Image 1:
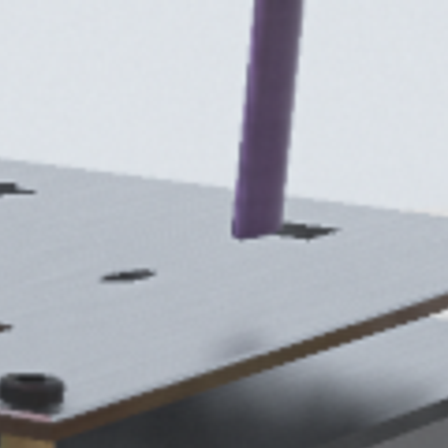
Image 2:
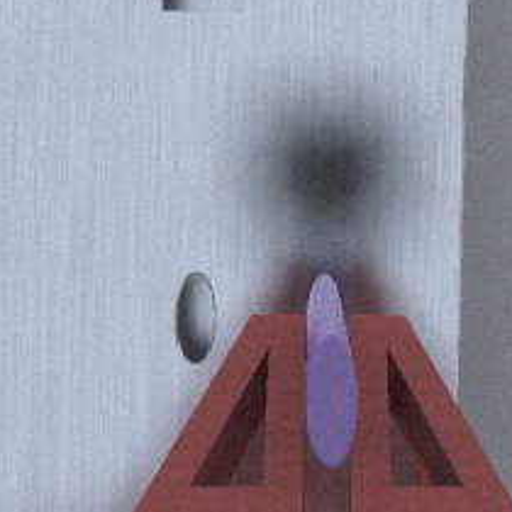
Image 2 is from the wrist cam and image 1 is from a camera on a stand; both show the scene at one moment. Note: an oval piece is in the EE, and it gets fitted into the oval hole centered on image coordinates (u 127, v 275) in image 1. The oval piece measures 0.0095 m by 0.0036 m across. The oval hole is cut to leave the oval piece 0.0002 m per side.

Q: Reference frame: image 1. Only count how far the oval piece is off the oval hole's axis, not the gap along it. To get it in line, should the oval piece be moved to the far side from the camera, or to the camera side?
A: To the far side from the camera, 5.6 mm.

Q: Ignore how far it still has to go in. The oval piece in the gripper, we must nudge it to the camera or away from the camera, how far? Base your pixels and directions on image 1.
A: Away from the camera, 5.6 mm.

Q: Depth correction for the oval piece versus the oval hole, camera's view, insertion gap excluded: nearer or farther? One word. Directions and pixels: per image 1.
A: farther

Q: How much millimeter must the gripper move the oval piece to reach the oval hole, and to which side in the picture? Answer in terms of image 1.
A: 13.1 mm to the left
